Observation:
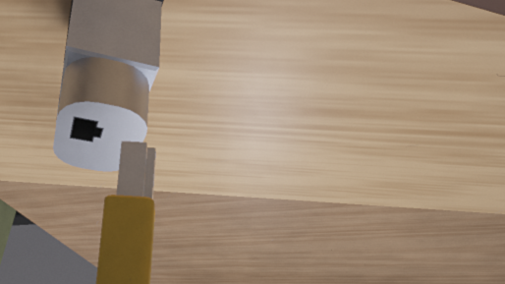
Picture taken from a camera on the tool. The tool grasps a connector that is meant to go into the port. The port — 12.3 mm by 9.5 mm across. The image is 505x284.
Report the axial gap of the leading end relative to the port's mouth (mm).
19.8
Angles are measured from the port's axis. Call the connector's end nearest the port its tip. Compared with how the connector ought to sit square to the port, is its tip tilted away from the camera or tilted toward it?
Toward it
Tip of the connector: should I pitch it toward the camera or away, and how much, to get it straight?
Away, 10°
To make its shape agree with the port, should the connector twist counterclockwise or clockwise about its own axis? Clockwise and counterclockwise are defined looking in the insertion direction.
clockwise
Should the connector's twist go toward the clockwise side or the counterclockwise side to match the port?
clockwise
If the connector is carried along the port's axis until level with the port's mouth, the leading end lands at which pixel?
[139, 91]
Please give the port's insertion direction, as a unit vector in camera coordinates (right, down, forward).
[0.02, -0.90, 0.43]
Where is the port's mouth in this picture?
[83, 129]
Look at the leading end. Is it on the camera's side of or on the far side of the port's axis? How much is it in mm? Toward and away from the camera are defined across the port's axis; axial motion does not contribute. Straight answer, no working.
23.0 mm to the camera's side
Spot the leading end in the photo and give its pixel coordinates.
[135, 149]
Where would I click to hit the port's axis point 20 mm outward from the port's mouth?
[77, 183]
